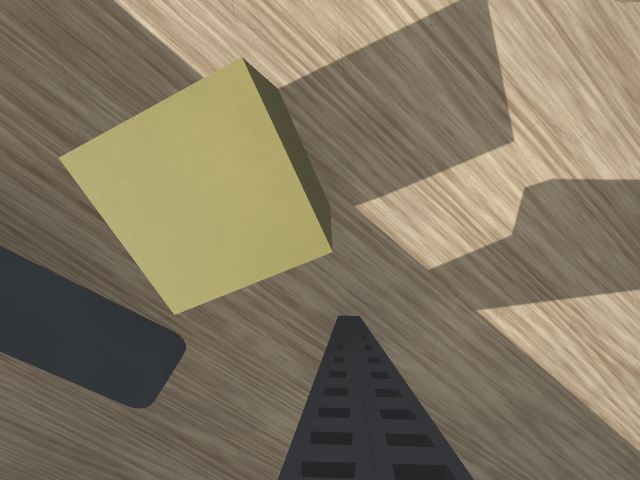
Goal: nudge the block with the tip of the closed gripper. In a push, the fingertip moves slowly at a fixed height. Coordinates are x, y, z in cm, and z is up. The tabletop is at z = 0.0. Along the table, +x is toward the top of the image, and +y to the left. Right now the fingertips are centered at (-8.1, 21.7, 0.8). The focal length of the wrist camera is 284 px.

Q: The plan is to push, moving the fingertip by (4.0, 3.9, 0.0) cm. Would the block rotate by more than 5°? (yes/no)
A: yes

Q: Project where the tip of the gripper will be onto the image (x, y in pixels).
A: (241, 234)

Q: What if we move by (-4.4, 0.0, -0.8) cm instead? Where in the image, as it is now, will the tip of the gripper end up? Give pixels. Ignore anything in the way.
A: (344, 392)

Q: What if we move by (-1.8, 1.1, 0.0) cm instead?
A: (319, 363)

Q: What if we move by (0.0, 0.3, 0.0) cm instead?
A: (341, 328)
